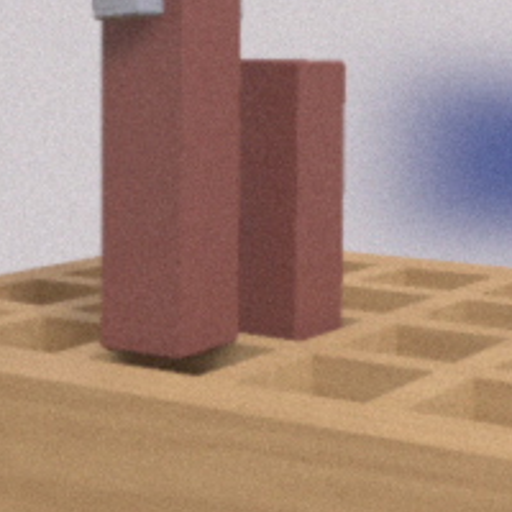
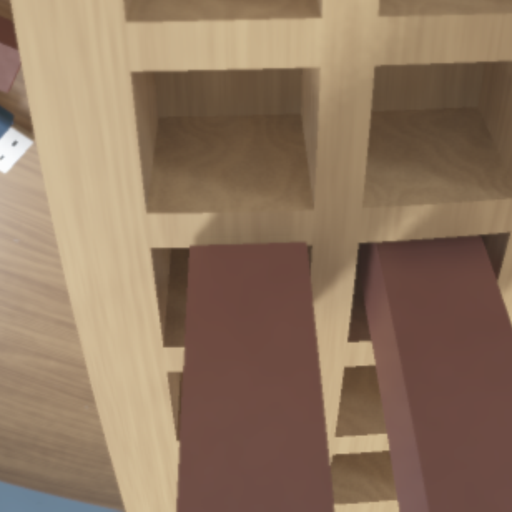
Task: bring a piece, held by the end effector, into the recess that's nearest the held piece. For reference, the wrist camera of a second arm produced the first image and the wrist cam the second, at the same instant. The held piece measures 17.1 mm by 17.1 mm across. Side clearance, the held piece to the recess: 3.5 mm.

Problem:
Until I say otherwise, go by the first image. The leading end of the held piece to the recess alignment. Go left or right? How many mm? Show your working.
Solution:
Tip at (169, 346), recess at (183, 353)
Gap along the axis ≈ 0.2 mm
Pushed straight in, it lands at (169, 347)
Its miss has a component of 13.5 px left
Scale that way ≈ 5.78 px/mm
Offset = 13.5 / 5.78 = 2.3 mm
So: Right, 2.3 mm
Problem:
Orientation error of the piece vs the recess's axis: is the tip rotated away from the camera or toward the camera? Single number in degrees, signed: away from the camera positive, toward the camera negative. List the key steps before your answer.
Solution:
If it were straight, the piece would be seen about 78° from end-on
It's seen about 78° from end-on
Its back end leans 78 - 78 = 0°
So: 0
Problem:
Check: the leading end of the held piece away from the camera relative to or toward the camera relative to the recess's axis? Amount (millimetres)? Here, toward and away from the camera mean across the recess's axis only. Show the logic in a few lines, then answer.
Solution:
The first image: tip at (169, 346), recess at (183, 353)
The second image: tip at (249, 279), recess at (233, 300)
Let g be the gap along the axis, d the offset away from the first image's camera, and s the offset to the right in the first image
s ≈ -2.3 mm
In the first image it looks 1.3 mm out along the axis: 0.98 g + 0.22 d = 1.3
In the second image it looks 2.5 mm across the axis (right is positive): 0.78 d + 0.62 s = 2.5
Solving: g = 0.2 mm, d = 5.0 mm
So: Away, 5.0 mm
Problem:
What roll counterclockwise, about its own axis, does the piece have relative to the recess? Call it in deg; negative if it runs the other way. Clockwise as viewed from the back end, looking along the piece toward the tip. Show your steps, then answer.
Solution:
Across its tip, its midline runs from (134, 341) to (206, 352)
Matched to the recess, that would run from (134, 341) to (205, 352)
So it's rolled about 1° counterclockwise
So: +1
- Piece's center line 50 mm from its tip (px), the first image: (171, 63)
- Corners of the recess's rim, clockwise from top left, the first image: (83, 358), (170, 333), (279, 349), (197, 376)
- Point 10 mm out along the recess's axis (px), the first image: (183, 296)
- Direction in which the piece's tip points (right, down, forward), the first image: [-0.02, 1.00, 0.06]
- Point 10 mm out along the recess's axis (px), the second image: (233, 349)
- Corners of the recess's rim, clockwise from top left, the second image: (150, 247), (312, 244), (306, 344), (163, 347)
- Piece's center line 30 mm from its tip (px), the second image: (253, 445)
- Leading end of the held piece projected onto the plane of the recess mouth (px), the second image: (249, 279)
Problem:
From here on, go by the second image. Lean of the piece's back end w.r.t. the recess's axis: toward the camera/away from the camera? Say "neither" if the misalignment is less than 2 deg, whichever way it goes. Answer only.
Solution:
neither
